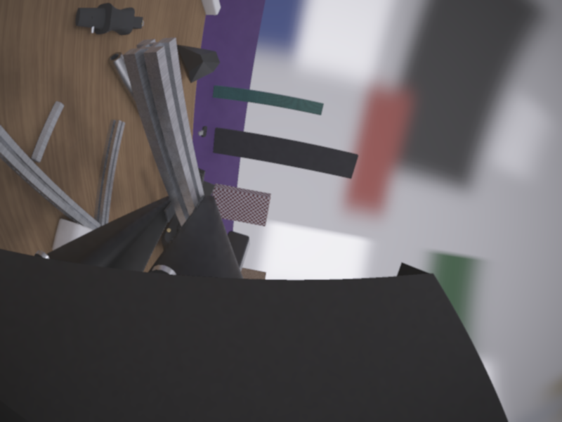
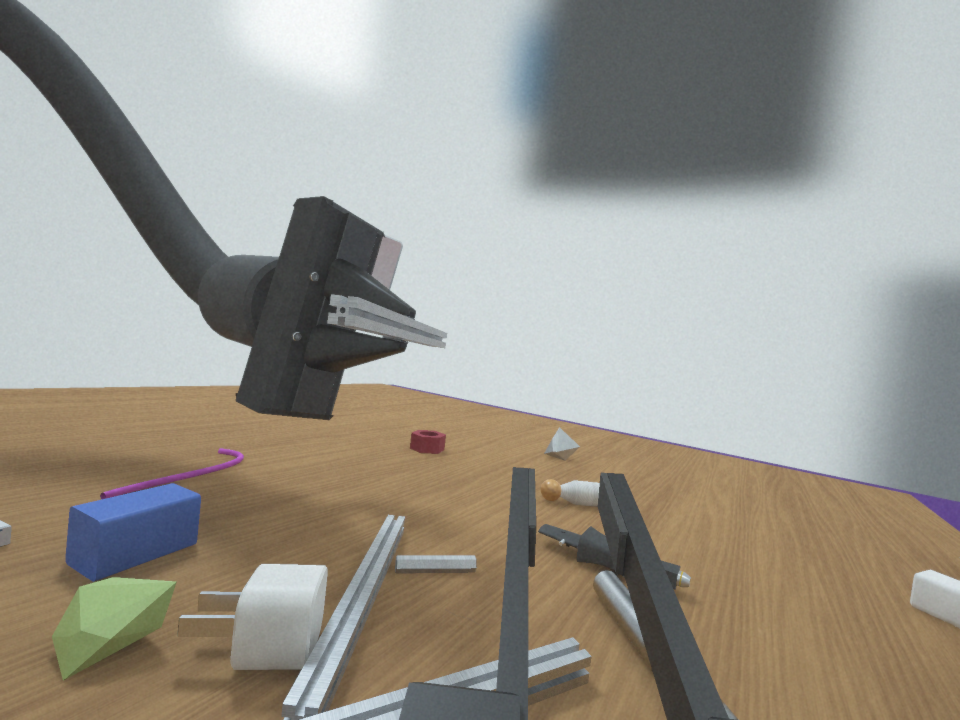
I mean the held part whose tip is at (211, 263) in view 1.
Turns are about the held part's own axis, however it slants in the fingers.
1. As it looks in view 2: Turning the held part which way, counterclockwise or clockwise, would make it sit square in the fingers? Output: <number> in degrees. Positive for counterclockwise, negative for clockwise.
-7

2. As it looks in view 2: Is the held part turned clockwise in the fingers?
no

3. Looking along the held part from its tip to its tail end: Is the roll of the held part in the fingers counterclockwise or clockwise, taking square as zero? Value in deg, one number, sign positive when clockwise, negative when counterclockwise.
-7
